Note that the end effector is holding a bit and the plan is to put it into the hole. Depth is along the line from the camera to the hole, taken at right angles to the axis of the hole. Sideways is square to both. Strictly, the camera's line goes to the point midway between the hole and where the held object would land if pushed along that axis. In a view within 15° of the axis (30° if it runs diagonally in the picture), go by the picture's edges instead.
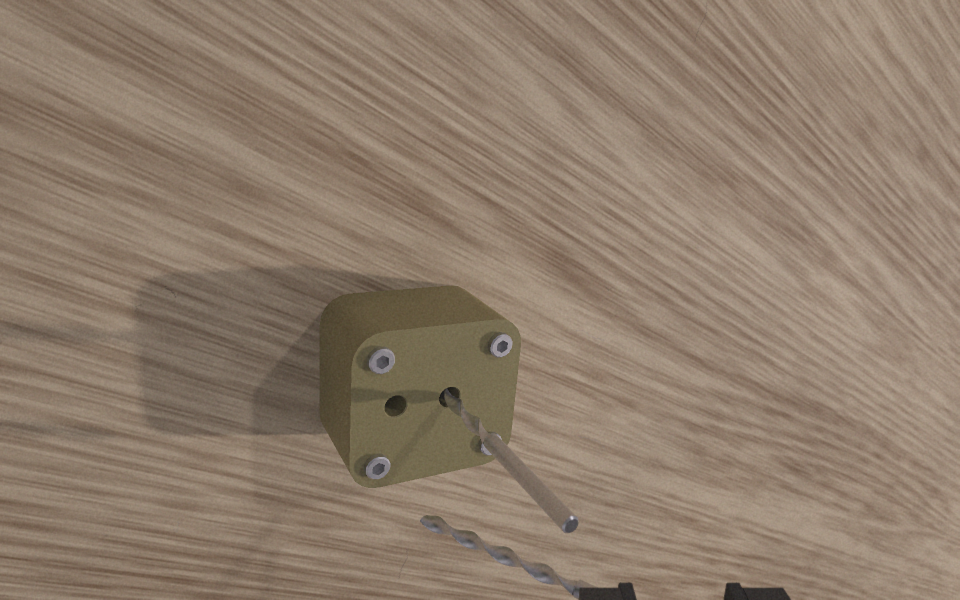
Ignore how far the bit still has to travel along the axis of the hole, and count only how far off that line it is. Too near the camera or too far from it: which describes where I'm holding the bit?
Too far from it.
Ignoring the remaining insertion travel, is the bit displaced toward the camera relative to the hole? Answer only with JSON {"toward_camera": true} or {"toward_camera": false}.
{"toward_camera": false}
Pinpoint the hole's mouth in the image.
x=395, y=406
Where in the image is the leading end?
x=424, y=518
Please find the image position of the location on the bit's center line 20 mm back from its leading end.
x=514, y=559
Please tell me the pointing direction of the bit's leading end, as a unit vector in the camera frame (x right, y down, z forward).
[-0.84, -0.20, 0.51]
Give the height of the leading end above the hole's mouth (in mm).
11.9
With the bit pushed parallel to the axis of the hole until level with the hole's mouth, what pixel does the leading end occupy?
x=401, y=484
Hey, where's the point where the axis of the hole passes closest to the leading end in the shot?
x=419, y=436
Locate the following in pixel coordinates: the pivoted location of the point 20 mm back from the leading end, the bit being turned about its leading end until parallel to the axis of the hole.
x=471, y=589
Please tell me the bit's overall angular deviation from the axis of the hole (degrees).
29.5
